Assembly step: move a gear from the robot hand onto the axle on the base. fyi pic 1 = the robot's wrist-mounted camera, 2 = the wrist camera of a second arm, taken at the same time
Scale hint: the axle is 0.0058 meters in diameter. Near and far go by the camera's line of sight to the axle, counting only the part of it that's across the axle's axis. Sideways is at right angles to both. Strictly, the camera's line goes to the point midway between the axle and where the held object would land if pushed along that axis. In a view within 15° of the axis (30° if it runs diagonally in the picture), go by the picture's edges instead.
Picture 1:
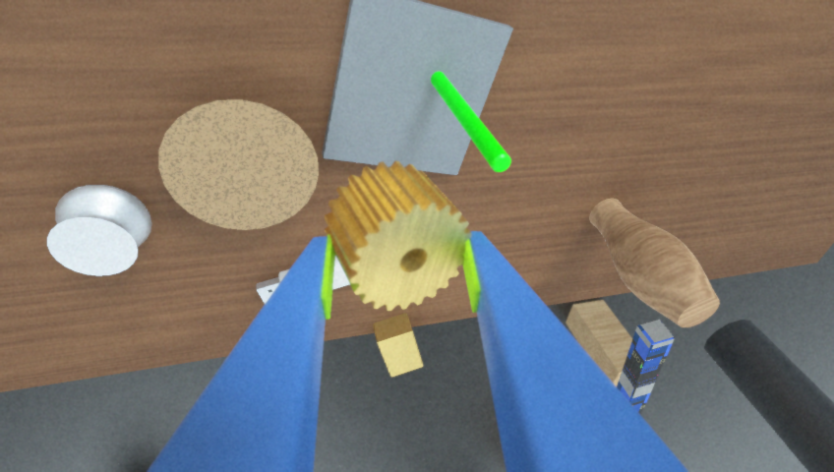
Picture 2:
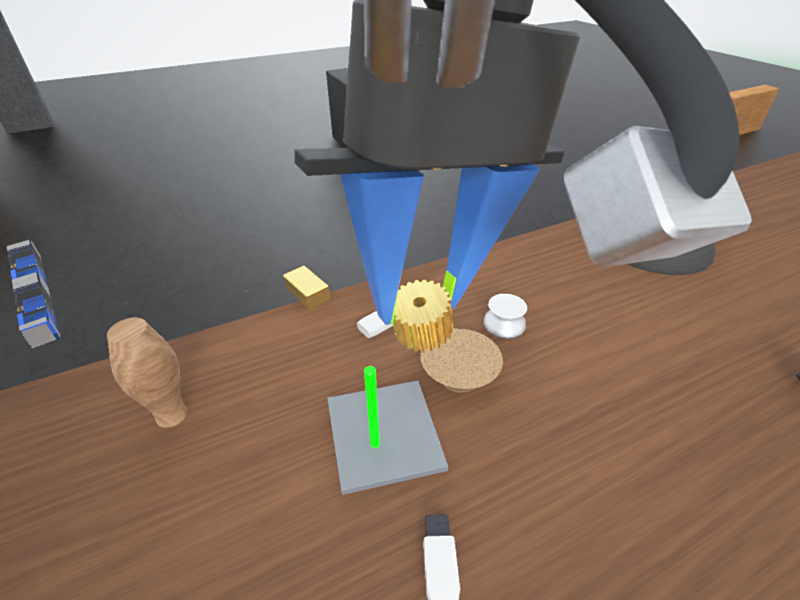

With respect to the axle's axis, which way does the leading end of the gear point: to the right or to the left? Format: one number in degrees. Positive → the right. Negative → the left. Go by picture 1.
-10

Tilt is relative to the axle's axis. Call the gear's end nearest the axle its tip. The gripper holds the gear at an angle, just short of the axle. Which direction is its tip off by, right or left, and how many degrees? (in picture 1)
Left, 10 degrees
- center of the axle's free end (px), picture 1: [502, 164]
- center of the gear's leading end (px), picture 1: [381, 214]
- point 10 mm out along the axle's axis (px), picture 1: [516, 183]
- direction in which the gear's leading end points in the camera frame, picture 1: [-0.42, -0.56, 0.71]
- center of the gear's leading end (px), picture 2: [424, 328]
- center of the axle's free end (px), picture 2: [369, 369]
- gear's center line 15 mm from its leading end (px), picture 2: [420, 309]
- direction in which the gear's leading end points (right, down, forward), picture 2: [0.15, 0.68, 0.72]
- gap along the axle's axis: 5.9 mm
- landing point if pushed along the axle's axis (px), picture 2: [423, 336]
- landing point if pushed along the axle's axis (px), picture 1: [377, 201]

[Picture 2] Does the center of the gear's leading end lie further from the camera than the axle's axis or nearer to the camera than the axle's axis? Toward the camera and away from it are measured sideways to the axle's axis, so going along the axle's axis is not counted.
further

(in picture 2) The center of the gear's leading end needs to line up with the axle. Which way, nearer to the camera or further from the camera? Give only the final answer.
nearer
